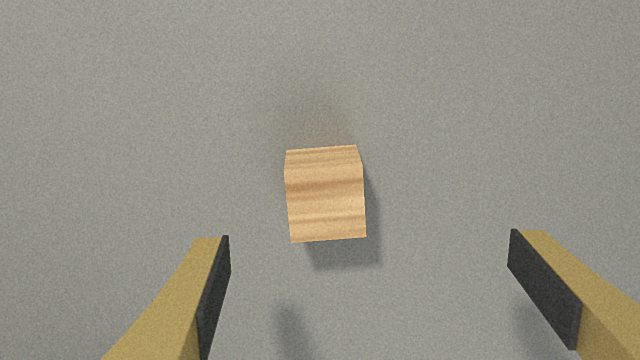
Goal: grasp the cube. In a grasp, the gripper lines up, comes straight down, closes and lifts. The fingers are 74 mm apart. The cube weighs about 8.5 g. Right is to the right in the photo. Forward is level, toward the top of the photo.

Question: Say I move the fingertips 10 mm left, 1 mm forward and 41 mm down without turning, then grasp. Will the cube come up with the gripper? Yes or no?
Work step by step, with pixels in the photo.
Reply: Open fingertips: (215, 196) and (437, 192)
Their height above the table: 12 mm
Way in: clear.
The fingers overlap it by 12 mm from their tips.
Width at the pads: 24 mm
Once gripped, the pads press on it head-on.
Weight: about 8.5 g
Center of mass: (324, 191), 1 mm horizontally from the middle of where it's gripped
The pads can hold that.
Answer: Yes

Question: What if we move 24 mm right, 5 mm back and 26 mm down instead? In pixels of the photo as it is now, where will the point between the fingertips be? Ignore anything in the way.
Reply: (435, 229)

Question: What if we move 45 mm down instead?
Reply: (355, 193)

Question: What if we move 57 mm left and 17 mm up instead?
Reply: (134, 285)

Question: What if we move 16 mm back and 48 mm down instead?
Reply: (354, 234)

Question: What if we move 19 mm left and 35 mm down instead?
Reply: (299, 204)

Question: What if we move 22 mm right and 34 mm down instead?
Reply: (426, 204)
